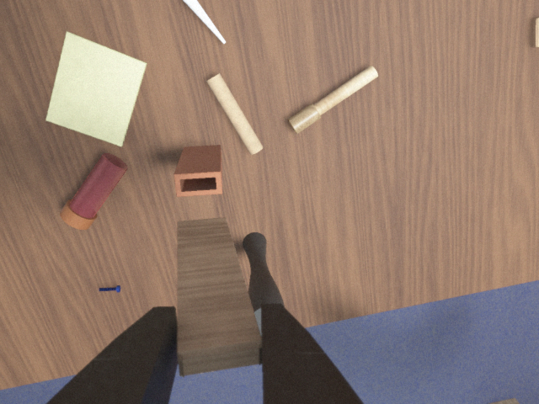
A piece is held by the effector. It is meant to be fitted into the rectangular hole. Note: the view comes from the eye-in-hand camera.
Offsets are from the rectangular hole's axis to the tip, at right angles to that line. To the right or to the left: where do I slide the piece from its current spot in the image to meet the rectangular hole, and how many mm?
To the left, 4.6 mm
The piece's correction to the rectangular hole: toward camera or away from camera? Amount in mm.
Away from camera, 4.7 mm.
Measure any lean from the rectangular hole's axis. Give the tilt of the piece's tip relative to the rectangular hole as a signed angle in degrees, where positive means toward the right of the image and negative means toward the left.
-5°
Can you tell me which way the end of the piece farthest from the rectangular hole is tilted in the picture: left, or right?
Right
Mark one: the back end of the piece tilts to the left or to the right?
right
